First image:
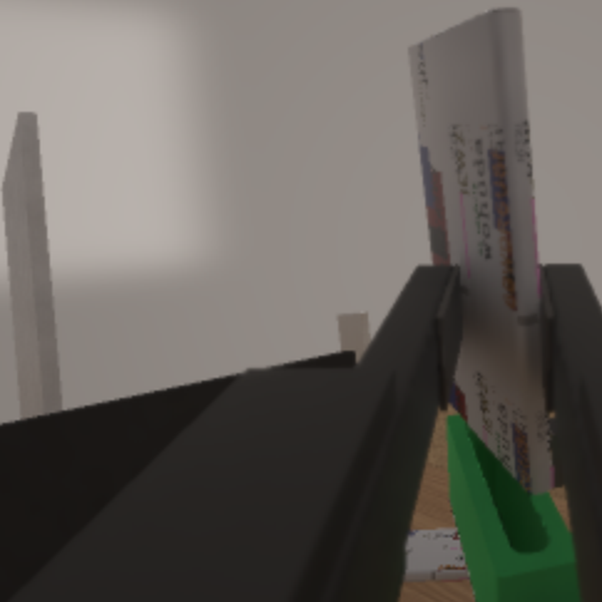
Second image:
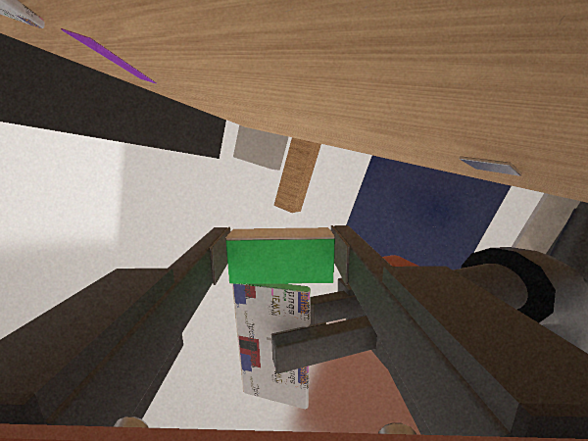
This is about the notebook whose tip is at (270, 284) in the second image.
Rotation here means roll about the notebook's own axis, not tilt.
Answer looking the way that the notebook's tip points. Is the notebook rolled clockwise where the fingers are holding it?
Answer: No
